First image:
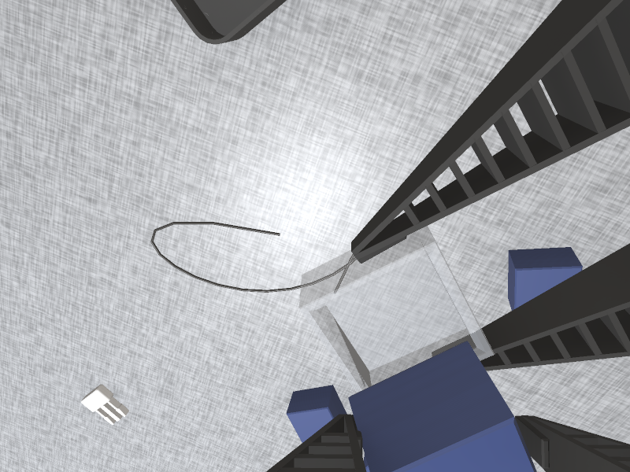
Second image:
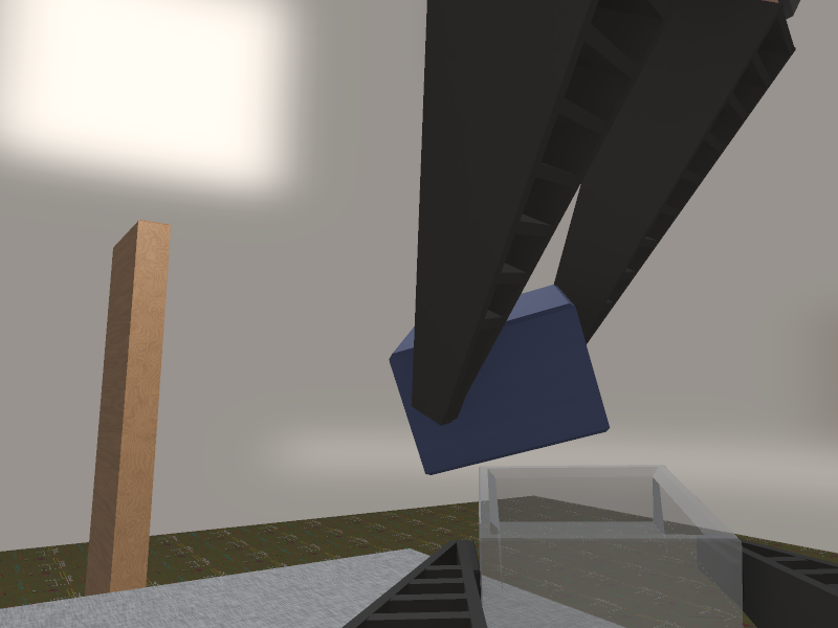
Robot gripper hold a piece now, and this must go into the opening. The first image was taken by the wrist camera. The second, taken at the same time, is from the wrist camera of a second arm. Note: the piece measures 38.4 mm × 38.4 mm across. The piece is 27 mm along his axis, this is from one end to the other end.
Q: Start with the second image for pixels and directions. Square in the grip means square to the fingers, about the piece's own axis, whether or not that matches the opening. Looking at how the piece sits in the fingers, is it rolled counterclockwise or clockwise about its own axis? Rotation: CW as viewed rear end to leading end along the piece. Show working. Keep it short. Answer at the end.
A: Across its leading end, its midline runs from (439, 444) to (592, 405)
Square in the fingers, that would run from (449, 431) to (589, 418)
So it's rolled about 26° counterclockwise
So: counterclockwise
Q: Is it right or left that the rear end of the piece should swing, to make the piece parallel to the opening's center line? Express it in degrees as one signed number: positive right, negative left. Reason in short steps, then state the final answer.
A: Leading end at (514, 425)
10 mm back along its center line: (502, 385)
If it were straight, that would be at (513, 382)
The difference has a component of 10.6 px left
At about 4.36 px/mm, that's 10.6 / 4.36 = 2.4 mm
Its rear end leans asin(2.4 / 10) = 14° that way, so its leading end points right
So: 14
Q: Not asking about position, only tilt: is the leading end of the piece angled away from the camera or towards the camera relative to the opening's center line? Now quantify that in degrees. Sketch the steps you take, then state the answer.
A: Leading end at (514, 425)
10 mm back along its center line: (502, 385)
If it were straight, that would be at (513, 382)
The difference has a component of 0.8 px towards the camera
At about 0.74 px/mm, that's 0.8 / 0.74 = 1.1 mm
Its rear end leans asin(1.1 / 10) = 6° that way, so its leading end points away from the camera
So: 6 degrees away
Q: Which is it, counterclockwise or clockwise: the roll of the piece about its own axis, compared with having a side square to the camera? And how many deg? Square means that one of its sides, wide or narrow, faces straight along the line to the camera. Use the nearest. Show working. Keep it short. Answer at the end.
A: Across its leading end, its midline runs from (439, 444) to (592, 405)
Square to the camera, that would run from (439, 446) to (591, 403)
So it's rolled about 4° clockwise
So: 4 degrees clockwise
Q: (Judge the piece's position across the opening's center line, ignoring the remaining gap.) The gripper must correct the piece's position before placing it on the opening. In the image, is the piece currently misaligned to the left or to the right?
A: To the left
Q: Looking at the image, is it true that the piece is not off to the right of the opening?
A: Yes
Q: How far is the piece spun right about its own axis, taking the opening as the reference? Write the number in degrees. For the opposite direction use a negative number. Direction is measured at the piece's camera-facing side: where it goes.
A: -3
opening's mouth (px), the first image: (398, 332)
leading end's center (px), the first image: (425, 400)
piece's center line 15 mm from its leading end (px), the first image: (445, 443)
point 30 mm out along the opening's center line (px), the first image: (415, 395)
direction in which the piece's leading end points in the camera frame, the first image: [-0.18, -0.55, 0.82]
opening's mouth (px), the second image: (585, 495)
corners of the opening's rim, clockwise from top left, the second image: (495, 470), (652, 469), (709, 530), (500, 530)
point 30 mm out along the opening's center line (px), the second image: (582, 366)
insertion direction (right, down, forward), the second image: [0.04, 1.00, 0.05]
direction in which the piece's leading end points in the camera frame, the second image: [0.30, 0.95, 0.10]
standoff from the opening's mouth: 16.4 mm
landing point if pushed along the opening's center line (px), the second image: (516, 494)
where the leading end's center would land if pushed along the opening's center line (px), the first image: (416, 366)
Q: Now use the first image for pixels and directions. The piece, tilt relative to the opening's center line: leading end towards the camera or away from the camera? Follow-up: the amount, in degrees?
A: 13 degrees towards
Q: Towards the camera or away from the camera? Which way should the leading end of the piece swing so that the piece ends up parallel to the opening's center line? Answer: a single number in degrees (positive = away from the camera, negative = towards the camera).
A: 13
